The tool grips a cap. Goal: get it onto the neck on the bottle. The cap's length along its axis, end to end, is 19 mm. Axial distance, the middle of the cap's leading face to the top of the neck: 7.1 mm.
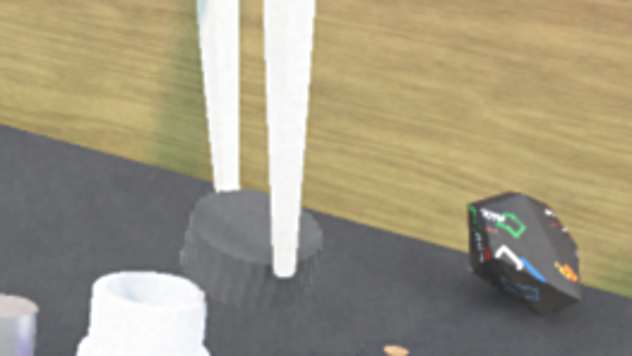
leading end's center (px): (245, 270)
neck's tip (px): (150, 289)
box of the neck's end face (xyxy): [96, 272, 204, 308]
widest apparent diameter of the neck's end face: 109 px
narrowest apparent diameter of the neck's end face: 35 px
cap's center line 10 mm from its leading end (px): (251, 246)
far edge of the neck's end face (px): (153, 273)
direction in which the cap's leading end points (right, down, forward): [-0.13, 0.75, 0.65]
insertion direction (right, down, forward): [-0.06, 0.92, 0.39]
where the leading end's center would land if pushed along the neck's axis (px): (242, 289)

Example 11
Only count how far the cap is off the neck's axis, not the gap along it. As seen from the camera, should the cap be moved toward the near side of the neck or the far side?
near

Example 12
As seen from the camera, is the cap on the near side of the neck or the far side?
far

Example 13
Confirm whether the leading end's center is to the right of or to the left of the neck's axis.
right

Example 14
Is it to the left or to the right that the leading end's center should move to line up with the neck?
left

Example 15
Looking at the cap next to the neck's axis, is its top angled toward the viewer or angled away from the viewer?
toward
